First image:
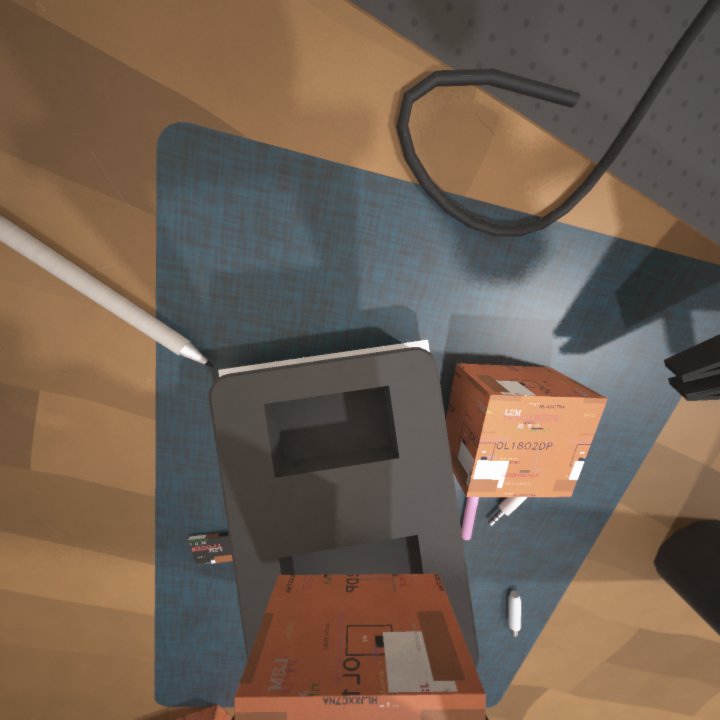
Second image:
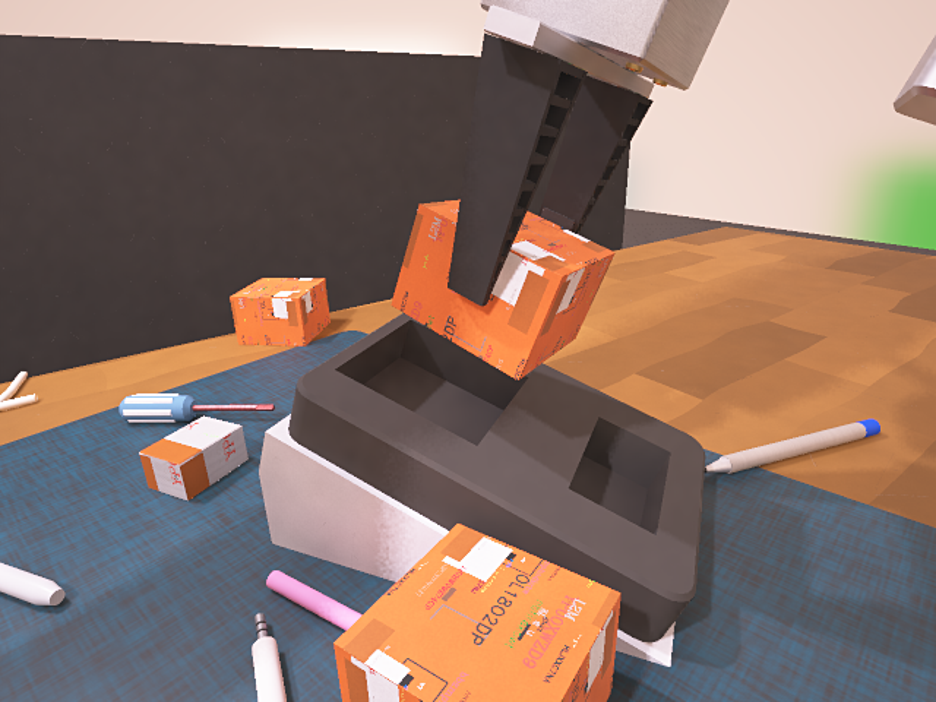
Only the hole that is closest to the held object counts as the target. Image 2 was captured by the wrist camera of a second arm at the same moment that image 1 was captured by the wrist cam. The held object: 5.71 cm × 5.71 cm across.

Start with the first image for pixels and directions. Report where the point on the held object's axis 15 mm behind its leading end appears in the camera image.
(359, 700)
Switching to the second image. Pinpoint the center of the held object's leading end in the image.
(488, 323)
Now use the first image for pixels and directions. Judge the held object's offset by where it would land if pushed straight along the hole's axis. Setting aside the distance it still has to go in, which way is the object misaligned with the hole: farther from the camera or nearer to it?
Nearer
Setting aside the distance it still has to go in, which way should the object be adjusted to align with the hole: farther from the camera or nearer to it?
Farther
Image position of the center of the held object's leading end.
(358, 654)
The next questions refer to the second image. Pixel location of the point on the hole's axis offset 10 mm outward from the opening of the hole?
(445, 355)
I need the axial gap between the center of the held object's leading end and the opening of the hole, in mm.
33
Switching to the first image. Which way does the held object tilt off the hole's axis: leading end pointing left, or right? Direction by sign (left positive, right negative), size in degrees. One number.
-1
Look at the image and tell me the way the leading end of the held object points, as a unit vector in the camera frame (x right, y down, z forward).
[-0.01, 0.00, 1.00]
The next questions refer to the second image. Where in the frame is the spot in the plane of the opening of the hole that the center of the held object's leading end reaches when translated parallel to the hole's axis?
(465, 388)
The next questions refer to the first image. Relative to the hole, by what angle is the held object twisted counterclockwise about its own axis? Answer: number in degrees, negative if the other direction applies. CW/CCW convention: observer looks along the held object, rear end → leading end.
-8
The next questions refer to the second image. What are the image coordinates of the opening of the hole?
(439, 374)
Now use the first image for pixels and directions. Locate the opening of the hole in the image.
(358, 615)
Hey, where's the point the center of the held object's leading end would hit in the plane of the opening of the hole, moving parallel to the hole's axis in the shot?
(356, 587)
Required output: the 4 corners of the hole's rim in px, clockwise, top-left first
(278, 558), (417, 534), (437, 672), (299, 697)
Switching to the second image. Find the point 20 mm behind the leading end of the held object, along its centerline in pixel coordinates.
(505, 278)
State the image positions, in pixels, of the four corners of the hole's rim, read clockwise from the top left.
(334, 369), (410, 319), (528, 377), (477, 446)
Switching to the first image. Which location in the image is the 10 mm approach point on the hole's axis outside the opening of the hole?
(359, 634)
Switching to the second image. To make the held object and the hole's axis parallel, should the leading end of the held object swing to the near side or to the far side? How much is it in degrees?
1 deg to the far side
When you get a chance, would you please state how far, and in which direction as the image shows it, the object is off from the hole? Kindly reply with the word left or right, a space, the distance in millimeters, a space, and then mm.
right 12 mm
